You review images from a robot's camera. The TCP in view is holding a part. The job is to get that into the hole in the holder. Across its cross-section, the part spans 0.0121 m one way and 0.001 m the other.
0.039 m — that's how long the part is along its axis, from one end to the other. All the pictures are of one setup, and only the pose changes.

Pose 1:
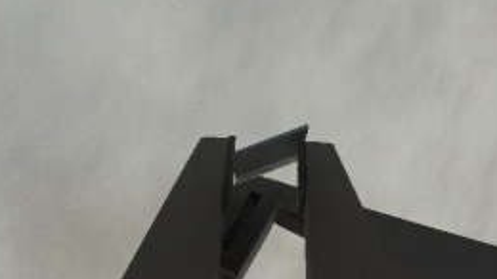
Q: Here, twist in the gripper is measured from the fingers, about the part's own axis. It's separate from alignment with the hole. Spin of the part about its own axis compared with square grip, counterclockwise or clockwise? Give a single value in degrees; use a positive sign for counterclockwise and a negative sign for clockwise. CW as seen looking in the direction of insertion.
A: 23.6
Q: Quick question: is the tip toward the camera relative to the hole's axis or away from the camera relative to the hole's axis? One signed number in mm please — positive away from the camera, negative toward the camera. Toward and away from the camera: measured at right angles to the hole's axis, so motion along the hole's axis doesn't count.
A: 9
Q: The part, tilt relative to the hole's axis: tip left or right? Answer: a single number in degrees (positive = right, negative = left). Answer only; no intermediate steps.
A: 1.9
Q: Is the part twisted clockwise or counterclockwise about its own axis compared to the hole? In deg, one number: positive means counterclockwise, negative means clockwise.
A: -39.7
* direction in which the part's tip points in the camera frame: [-0.14, 0.31, 0.94]

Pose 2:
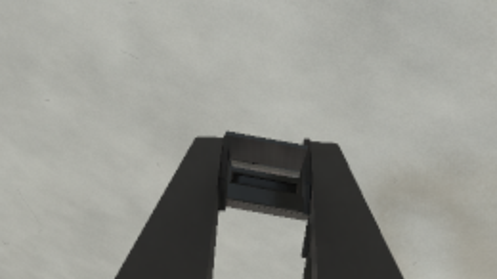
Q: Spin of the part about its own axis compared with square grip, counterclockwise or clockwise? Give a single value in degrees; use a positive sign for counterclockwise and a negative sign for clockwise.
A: -7.7
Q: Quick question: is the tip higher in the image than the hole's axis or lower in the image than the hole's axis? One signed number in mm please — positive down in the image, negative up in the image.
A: 0
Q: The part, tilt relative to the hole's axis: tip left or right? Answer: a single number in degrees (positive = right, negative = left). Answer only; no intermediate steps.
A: 0.0
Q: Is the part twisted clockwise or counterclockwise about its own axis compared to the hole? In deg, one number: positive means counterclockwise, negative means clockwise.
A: 0.0
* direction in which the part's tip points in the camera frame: [-0.14, 0.31, 0.94]

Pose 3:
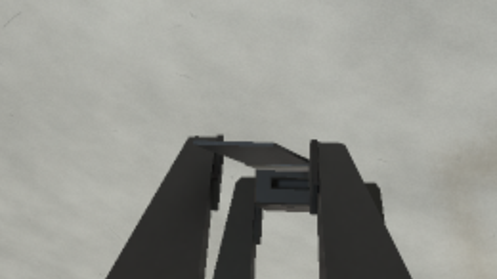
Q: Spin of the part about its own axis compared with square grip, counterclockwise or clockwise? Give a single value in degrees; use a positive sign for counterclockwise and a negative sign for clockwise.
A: 0.2
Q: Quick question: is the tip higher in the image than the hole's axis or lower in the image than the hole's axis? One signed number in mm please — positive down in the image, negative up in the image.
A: 0
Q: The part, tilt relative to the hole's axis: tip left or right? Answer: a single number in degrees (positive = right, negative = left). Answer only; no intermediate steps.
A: 7.8
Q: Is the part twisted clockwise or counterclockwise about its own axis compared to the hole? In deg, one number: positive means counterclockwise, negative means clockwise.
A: 0.2
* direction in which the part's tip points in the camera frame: [0.10, 0.28, 0.95]
